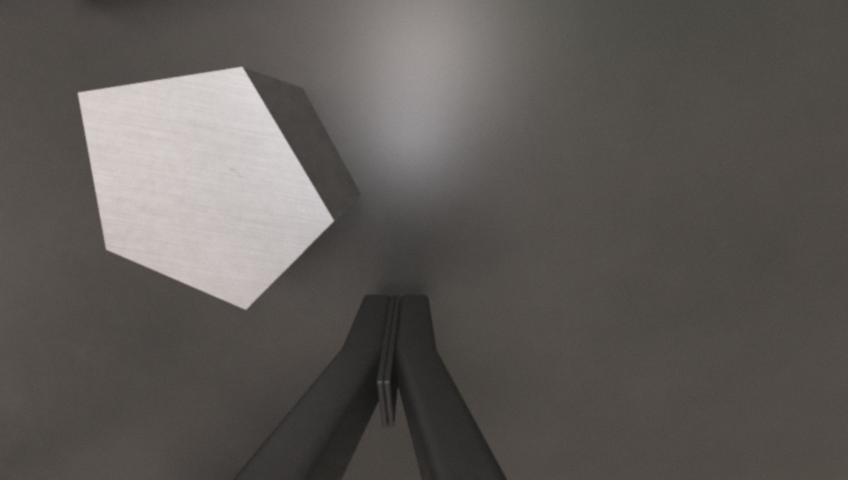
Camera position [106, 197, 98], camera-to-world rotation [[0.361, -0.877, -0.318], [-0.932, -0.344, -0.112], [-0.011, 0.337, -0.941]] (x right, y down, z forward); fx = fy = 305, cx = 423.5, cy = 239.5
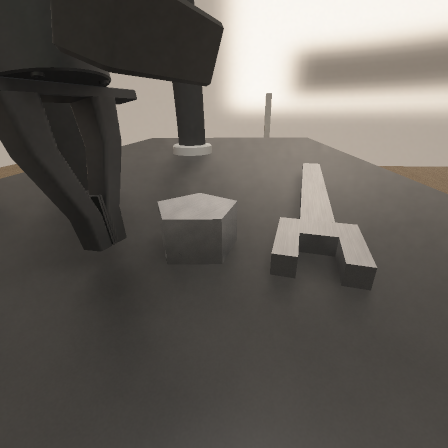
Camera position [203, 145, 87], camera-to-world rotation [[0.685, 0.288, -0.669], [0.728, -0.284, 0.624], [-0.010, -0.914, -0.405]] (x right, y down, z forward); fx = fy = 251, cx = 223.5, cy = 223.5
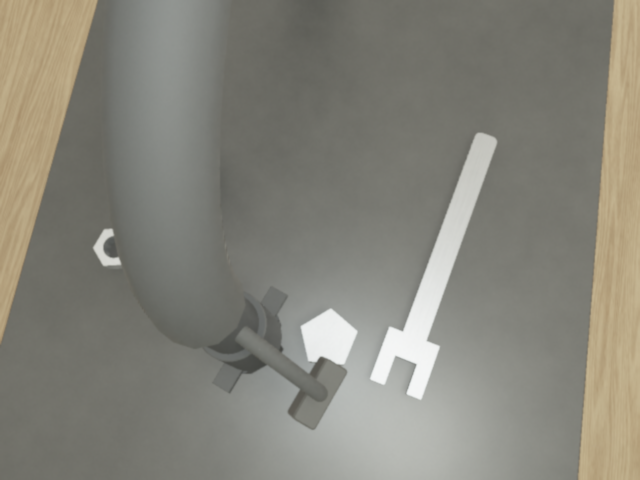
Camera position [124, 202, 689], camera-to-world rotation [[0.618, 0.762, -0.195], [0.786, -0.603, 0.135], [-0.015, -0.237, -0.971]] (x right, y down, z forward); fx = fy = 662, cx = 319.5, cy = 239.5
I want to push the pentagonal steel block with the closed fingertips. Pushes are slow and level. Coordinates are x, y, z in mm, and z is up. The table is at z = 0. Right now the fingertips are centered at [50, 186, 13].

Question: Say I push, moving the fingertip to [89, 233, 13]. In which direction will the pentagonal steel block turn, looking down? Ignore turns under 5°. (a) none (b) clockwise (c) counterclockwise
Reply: c
